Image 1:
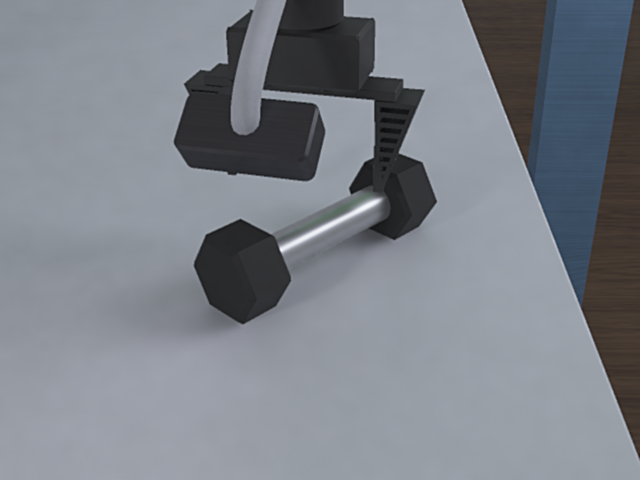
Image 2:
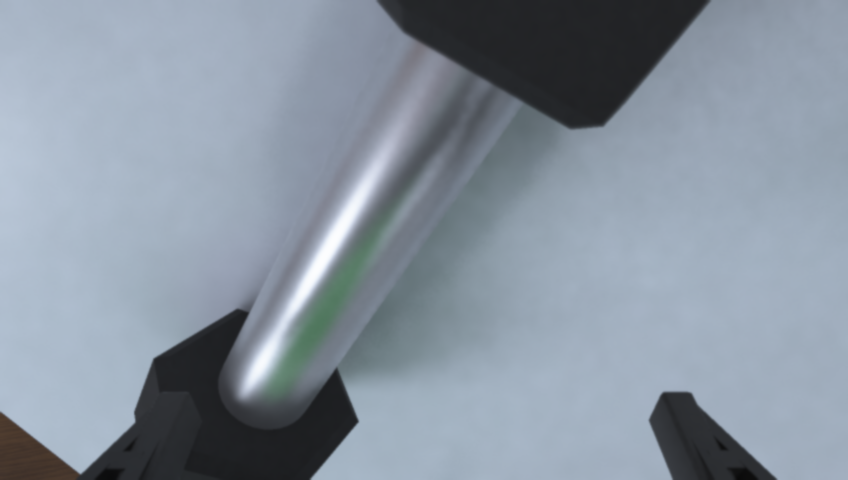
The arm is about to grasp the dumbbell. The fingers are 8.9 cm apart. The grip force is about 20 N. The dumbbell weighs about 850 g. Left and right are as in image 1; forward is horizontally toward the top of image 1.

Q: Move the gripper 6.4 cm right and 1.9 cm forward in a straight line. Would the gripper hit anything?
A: No.
